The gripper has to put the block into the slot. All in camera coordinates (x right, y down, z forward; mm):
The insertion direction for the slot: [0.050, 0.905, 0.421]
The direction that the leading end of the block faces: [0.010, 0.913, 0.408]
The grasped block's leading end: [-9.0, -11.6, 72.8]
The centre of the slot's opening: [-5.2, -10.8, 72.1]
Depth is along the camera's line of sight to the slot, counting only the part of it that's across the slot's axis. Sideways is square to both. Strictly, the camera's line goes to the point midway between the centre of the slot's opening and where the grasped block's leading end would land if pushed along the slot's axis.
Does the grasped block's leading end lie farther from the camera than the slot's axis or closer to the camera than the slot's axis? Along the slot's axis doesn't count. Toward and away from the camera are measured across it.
Farther

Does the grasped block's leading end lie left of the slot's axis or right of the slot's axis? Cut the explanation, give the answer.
Left

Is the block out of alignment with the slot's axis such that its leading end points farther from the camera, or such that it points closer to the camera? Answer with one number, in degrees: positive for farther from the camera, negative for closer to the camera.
-0.6

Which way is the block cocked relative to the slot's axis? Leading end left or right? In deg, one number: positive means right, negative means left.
-2.4
